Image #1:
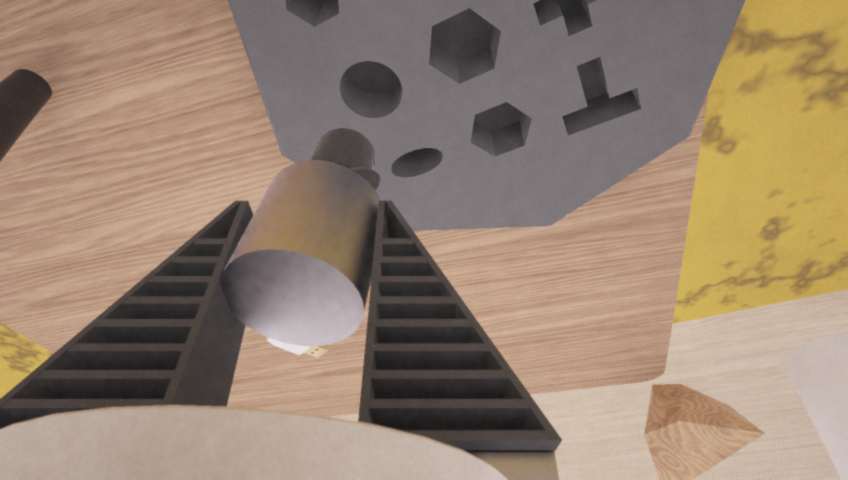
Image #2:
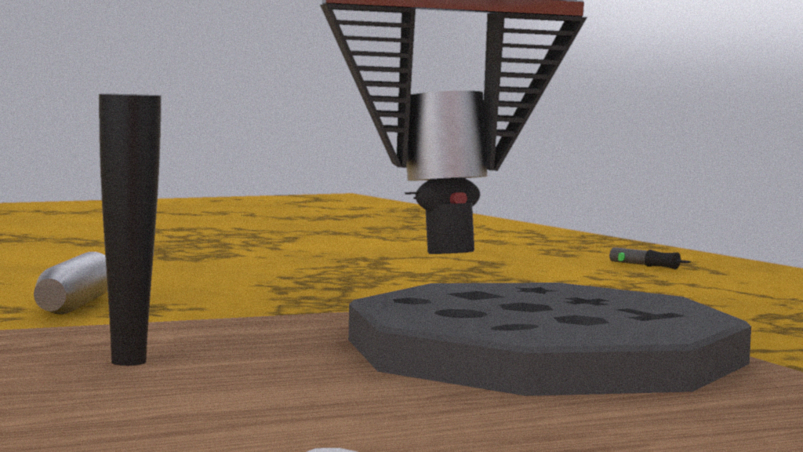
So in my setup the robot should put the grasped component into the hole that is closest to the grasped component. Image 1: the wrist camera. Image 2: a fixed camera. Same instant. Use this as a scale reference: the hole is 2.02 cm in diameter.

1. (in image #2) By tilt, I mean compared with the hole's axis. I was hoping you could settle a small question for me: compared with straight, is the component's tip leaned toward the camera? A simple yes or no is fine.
Yes
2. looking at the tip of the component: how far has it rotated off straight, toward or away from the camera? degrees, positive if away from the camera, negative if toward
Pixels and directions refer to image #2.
-5.3°
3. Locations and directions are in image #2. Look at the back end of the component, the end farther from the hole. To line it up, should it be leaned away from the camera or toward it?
Toward it
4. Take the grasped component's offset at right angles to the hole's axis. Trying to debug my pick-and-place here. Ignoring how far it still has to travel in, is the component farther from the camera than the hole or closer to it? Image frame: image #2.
Closer
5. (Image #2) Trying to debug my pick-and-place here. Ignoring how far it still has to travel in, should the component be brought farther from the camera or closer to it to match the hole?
Farther
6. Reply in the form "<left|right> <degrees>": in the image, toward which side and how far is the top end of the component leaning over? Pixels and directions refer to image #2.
left 4.7
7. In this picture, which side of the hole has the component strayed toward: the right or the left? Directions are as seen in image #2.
It has strayed toward the left.
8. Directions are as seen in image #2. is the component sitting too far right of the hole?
no
